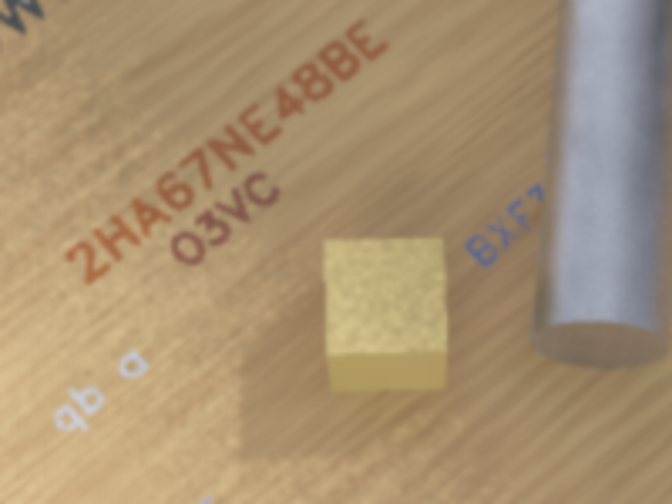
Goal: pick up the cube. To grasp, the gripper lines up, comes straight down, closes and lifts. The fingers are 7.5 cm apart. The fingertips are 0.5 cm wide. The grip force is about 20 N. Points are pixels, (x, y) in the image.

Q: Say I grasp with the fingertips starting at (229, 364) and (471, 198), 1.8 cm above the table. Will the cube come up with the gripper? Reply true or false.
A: false
